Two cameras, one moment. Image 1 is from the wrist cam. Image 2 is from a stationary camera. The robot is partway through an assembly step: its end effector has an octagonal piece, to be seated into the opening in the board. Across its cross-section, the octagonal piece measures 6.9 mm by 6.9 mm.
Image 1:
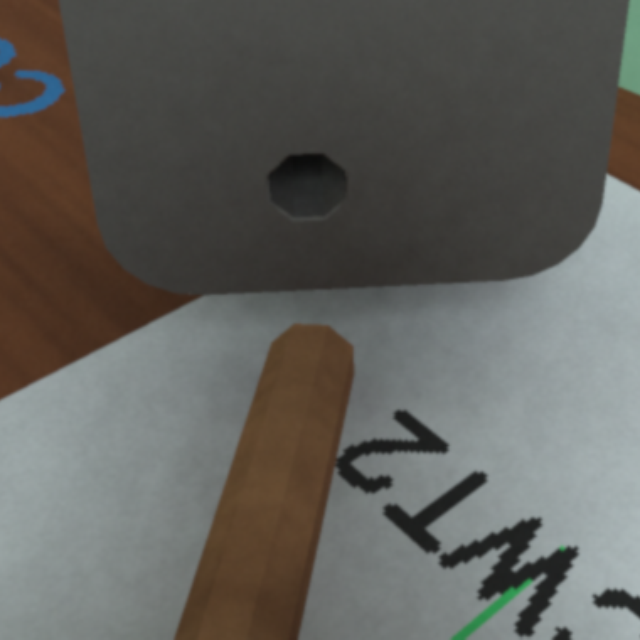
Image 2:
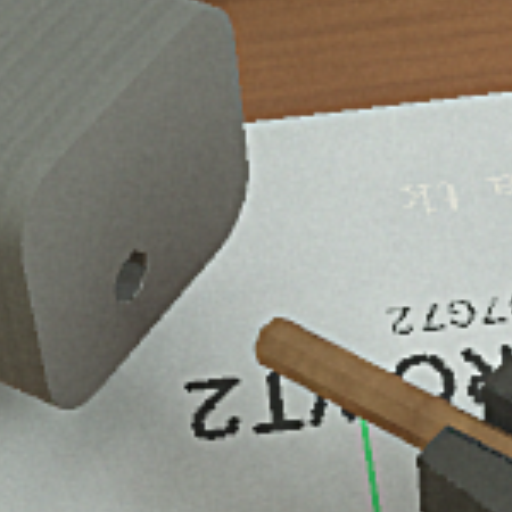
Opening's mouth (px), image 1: (307, 187)
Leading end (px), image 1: (313, 356)
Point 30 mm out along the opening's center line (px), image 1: (315, 403)
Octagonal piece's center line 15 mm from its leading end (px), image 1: (280, 478)
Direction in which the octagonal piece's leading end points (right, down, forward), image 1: [0.08, -0.47, 0.88]
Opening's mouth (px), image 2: (131, 277)
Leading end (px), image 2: (270, 339)
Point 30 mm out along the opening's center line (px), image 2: (310, 351)
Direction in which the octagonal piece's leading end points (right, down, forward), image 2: [-0.72, -0.36, 0.59]
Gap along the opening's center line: 23.4 mm
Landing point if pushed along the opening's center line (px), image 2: (132, 282)
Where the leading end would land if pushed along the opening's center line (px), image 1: (308, 196)

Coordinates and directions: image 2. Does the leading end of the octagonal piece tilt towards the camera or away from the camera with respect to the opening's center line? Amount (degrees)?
11 degrees away

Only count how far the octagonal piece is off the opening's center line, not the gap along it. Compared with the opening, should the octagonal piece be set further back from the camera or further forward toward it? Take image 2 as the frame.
Further forward

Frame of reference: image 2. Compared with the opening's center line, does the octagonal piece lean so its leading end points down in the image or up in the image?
Up

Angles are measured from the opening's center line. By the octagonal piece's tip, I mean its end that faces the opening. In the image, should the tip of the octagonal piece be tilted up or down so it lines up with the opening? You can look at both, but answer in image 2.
down
